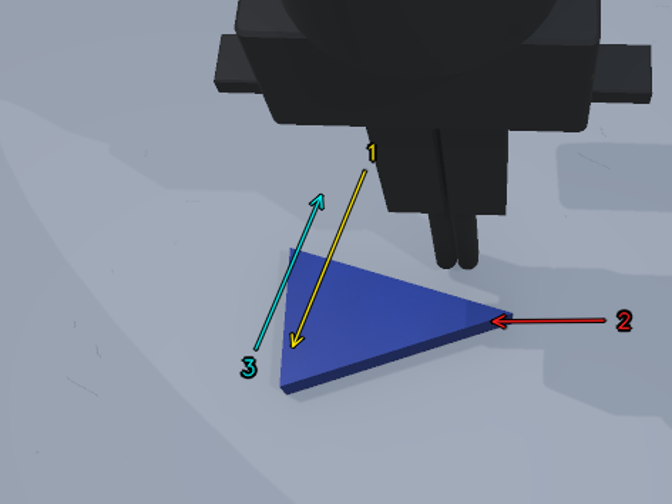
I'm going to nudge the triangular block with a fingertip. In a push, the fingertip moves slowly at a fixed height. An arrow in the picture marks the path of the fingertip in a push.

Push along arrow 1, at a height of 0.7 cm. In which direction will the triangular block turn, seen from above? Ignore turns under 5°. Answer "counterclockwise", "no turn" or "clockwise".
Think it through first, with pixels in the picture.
The push goes from (364, 171) to (292, 346).
In the picture, it goes mostly down.
The center of mass is at (363, 319).
The push's line passes left of the center of mass.
Pushing down, left of the center of mass, turns it counterclockwise.
Answer: counterclockwise
